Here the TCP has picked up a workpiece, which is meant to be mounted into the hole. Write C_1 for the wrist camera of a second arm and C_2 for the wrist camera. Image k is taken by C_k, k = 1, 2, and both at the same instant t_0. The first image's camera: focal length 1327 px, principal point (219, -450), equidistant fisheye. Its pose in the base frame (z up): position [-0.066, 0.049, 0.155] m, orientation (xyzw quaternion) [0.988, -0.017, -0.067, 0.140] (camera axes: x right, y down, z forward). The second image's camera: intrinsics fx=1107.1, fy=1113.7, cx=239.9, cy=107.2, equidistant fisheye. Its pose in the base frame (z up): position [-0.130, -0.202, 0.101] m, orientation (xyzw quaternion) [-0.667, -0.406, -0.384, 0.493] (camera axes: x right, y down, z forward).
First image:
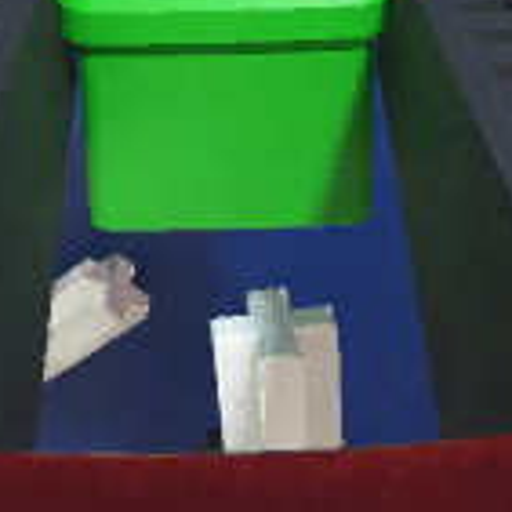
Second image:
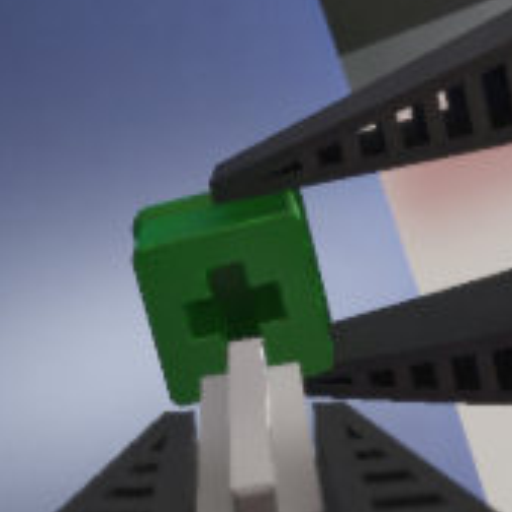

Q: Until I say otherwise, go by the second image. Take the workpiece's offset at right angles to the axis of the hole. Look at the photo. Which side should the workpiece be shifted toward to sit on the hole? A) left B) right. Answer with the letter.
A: A

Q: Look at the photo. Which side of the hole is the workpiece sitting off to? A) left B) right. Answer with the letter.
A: B

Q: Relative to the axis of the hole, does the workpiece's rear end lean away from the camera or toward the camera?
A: Away

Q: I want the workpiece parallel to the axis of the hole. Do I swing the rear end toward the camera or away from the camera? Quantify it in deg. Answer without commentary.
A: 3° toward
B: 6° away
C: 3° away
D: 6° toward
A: A

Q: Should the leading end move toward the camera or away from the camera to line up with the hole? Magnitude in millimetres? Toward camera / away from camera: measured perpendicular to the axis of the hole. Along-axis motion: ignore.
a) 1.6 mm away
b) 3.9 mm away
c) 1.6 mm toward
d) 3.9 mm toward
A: d

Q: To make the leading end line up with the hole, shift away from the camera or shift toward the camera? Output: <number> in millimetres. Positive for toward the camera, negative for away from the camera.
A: 3.9

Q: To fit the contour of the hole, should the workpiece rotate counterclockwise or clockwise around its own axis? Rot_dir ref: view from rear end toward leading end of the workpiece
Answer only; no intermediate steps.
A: Counterclockwise

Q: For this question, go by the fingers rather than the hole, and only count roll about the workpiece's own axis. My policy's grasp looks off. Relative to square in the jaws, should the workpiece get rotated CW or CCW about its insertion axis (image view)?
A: CW

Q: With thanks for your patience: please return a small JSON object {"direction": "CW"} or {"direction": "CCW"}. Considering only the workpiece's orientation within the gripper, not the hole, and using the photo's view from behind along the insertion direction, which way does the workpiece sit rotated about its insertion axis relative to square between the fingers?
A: {"direction": "CCW"}
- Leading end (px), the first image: (273, 321)
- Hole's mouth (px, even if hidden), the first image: (230, 160)
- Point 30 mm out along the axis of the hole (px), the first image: (236, 378)
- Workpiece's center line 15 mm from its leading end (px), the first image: (280, 417)
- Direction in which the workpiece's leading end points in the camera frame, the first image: [-0.07, -0.99, -0.10]
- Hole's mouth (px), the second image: (234, 312)
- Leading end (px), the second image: (252, 382)
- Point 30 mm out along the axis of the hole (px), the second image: (237, 381)
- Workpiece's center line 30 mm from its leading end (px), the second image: (259, 489)
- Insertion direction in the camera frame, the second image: [-0.02, -0.11, 0.99]
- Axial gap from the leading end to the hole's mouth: 20.6 mm
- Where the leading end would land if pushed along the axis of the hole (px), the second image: (248, 335)
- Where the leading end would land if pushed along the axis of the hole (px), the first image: (271, 165)
